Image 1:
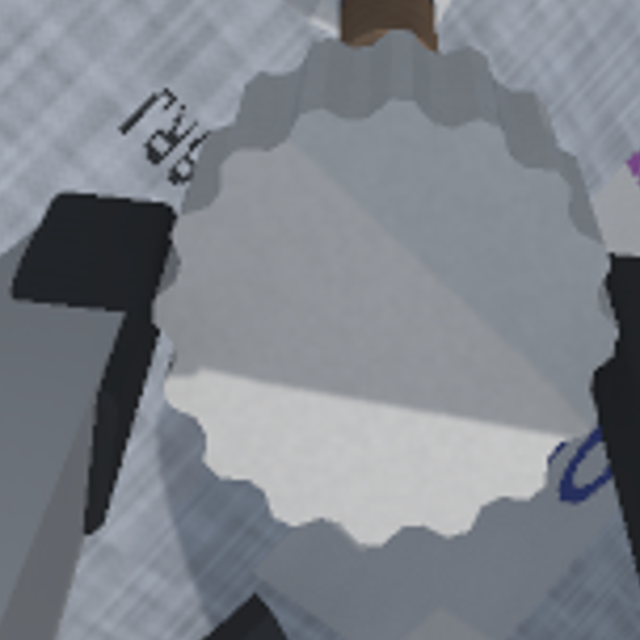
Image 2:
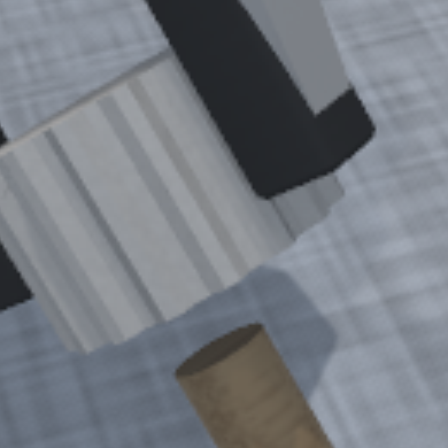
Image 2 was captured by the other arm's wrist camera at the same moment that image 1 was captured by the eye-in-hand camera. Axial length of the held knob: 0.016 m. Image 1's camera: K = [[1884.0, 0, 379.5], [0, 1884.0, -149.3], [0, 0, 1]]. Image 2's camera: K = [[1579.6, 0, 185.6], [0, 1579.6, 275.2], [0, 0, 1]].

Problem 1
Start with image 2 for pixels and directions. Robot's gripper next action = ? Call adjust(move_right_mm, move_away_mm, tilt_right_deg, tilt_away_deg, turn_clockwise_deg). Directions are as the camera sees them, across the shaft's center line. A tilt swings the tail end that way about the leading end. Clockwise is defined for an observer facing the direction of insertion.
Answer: adjust(-2.4, -3.8, 0, 0, 0)
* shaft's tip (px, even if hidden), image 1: [391, 263]
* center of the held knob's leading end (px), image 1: [386, 226]
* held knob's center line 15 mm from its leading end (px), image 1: [385, 318]
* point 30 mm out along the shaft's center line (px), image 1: [395, 476]
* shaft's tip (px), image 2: [218, 350]
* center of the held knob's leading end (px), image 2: [205, 268]
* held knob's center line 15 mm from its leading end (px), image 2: [108, 104]
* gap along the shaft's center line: 5 mm
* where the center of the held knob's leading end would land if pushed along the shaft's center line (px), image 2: [238, 326]
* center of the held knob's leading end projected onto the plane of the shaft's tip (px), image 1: [386, 198]
